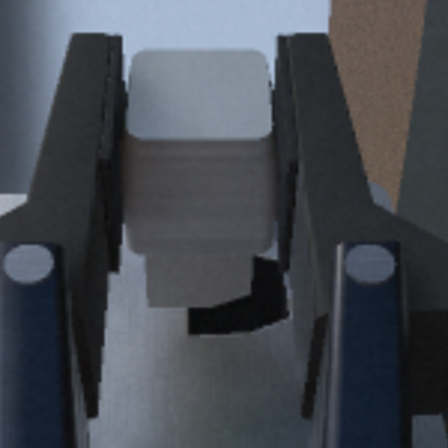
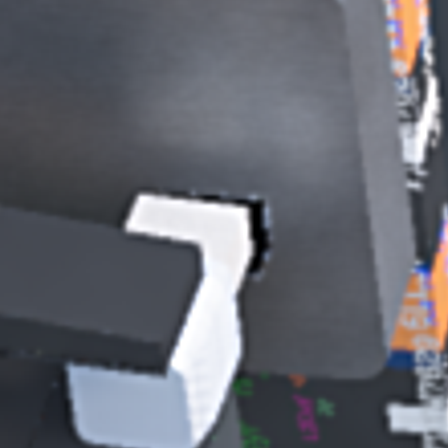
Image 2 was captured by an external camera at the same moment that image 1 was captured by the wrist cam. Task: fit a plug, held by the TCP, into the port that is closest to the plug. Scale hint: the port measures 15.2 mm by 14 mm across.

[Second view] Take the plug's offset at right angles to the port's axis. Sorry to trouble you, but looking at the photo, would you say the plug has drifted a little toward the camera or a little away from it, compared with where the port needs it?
toward
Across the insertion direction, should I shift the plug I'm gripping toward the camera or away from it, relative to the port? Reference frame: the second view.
I should shift it away from the camera.
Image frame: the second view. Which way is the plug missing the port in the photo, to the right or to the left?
It's missing it to the left.
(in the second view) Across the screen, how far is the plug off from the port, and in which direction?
2.1 mm to the left
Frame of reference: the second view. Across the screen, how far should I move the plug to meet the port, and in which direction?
2.1 mm to the right
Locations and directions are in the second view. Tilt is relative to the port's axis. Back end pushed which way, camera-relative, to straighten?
Toward the camera.
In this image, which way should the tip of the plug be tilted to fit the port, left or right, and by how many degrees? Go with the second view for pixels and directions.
Left, 2 degrees
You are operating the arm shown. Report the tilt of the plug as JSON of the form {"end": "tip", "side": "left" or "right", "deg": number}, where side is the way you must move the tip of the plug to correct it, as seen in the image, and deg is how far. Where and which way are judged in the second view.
{"end": "tip", "side": "left", "deg": 2}
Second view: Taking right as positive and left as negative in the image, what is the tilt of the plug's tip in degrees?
2°
